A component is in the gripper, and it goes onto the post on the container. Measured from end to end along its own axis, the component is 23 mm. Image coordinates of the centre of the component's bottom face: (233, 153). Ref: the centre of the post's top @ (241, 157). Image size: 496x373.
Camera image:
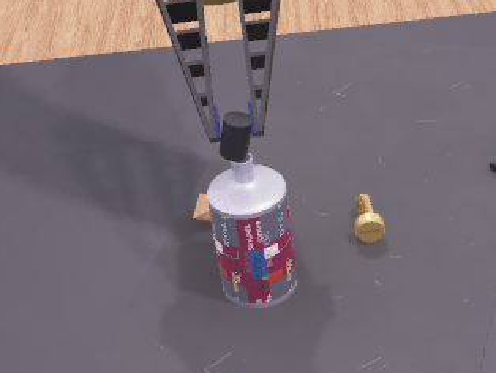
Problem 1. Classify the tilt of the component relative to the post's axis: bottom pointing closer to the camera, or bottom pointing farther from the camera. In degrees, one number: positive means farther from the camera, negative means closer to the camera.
0.0
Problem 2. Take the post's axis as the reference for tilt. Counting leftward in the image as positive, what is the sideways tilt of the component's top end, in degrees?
-14.0°
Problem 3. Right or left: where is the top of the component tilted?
right
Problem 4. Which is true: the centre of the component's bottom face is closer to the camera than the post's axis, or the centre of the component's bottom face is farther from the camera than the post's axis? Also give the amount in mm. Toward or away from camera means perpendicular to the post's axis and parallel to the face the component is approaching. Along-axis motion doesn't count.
Closer, 1.2 mm
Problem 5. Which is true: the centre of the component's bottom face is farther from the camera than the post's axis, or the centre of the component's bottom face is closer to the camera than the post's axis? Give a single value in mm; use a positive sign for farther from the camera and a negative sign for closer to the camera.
-1.2
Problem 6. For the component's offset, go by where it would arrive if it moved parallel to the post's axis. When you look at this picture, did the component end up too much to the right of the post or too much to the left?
left
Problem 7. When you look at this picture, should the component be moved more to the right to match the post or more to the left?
right
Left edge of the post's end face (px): (230, 159)
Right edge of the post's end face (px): (252, 156)
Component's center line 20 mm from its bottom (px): (237, 123)
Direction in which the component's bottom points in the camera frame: [-0.13, 0.84, 0.53]
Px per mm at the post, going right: 1.8
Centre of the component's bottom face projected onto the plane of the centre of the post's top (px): (234, 160)
